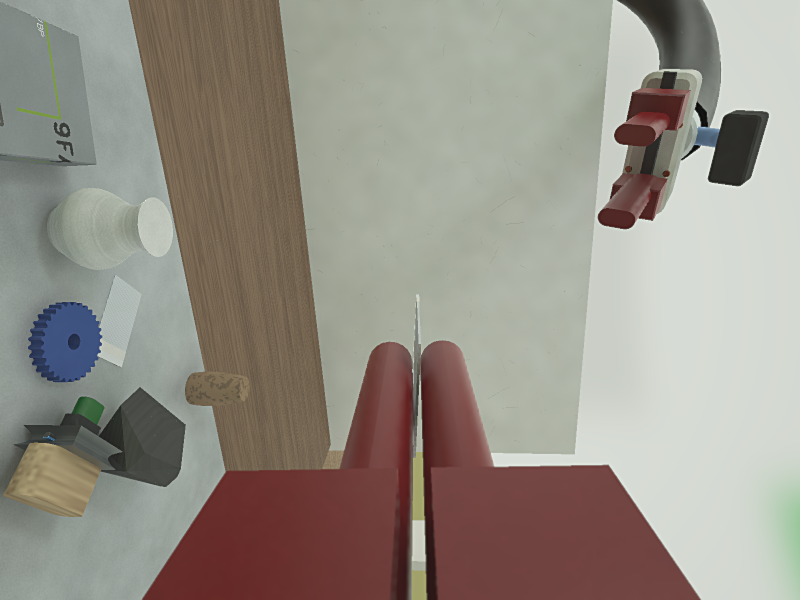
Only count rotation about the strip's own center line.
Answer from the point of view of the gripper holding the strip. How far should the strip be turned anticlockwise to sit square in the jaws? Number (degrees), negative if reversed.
4
